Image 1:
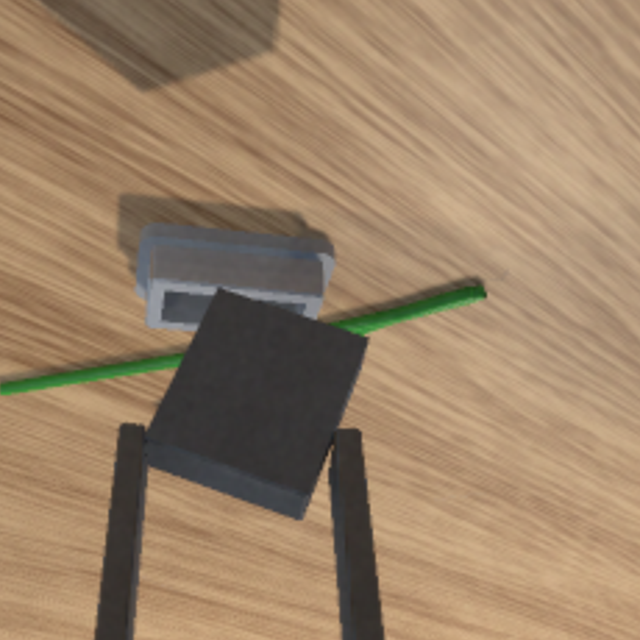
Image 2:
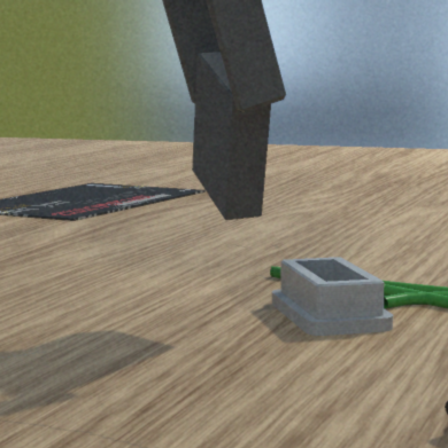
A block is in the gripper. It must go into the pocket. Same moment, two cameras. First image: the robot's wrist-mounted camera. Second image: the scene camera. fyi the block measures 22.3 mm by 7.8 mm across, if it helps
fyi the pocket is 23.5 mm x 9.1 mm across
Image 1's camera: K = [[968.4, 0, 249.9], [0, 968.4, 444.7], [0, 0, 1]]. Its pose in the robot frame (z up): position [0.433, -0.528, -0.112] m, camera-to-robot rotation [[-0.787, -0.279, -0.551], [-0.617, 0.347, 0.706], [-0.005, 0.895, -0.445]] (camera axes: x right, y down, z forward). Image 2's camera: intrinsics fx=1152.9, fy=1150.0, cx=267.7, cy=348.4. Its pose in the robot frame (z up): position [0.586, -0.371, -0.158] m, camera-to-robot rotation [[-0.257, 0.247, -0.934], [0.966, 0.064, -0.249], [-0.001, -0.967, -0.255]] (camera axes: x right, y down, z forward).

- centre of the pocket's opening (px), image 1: (232, 312)
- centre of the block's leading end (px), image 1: (291, 327)
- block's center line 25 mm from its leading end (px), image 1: (227, 471)
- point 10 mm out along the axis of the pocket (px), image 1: (231, 363)
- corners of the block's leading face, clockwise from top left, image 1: (219, 285), (370, 336), (361, 367), (217, 319)
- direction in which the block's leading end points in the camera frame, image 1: [0.35, -0.81, 0.47]
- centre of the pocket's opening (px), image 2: (330, 269)
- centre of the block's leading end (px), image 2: (225, 194)
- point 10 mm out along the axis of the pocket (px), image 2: (330, 222)
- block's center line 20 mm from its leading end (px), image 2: (231, 103)
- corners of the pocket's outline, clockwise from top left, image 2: (294, 261), (333, 259), (369, 279), (326, 281)
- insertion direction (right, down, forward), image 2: [0.00, 0.97, 0.26]
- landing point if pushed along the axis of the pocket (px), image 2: (226, 269)
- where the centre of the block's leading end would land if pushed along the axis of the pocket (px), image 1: (290, 237)

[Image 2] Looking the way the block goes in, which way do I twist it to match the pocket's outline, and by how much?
Clockwise, 7°

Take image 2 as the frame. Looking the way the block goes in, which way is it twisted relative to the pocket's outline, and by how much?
Counterclockwise, 7°

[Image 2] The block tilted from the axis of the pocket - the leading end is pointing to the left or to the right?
left

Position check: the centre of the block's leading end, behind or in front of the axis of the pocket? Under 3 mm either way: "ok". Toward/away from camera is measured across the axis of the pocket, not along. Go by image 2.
ok

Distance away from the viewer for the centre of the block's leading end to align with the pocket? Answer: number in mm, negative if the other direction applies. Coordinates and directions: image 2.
-0.1

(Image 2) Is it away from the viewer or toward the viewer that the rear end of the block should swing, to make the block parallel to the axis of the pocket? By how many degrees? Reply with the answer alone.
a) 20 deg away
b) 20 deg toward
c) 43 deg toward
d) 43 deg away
a

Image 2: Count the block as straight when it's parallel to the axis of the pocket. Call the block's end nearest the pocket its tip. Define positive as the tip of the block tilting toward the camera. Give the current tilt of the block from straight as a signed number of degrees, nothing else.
-20

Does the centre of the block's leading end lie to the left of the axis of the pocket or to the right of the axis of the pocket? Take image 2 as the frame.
left

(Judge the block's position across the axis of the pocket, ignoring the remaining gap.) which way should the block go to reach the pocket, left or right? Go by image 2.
right

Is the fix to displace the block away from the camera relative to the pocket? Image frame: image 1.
Yes
